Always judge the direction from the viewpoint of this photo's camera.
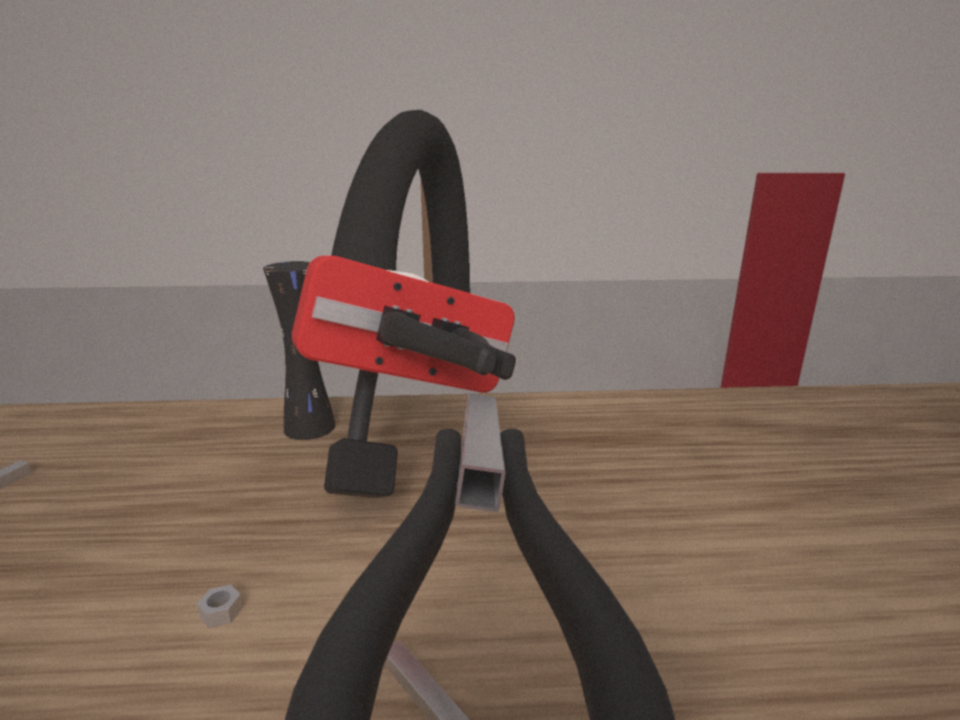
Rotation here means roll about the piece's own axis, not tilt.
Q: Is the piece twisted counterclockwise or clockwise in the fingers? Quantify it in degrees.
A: clockwise, 9°
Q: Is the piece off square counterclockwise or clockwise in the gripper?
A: clockwise
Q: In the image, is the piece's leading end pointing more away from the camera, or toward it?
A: away
